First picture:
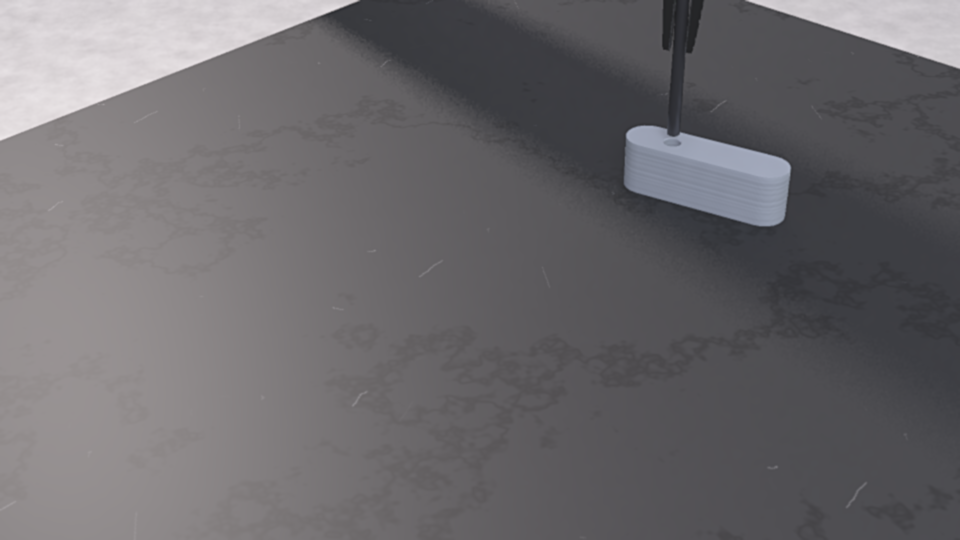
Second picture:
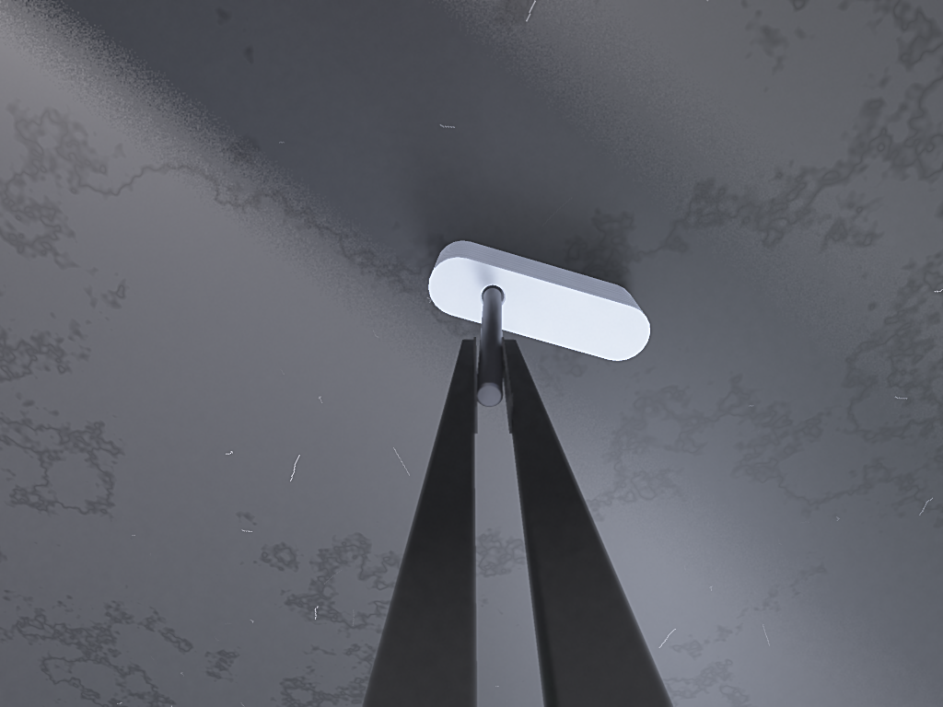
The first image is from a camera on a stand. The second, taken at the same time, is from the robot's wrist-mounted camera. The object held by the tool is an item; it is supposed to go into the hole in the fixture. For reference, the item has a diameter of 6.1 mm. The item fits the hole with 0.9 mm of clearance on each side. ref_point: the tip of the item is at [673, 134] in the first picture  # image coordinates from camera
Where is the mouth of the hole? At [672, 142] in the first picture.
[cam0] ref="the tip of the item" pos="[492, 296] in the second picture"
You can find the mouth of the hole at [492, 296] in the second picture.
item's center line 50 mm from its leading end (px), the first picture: [680, 34]
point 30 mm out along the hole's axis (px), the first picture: [676, 83]
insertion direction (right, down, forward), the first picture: [0.01, 0.84, 0.55]
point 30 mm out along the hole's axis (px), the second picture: [491, 328]
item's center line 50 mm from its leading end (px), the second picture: [490, 358]
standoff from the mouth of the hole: 3.4 mm
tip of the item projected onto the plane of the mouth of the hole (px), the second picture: [492, 293]
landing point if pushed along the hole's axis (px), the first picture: [672, 140]
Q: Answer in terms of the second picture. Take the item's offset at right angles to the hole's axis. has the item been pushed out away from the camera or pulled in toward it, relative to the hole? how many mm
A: pulled in toward the camera, 1.2 mm
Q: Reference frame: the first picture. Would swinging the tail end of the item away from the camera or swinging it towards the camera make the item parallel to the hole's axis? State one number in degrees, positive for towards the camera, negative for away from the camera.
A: 0
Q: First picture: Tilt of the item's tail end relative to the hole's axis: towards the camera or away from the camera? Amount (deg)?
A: 0°
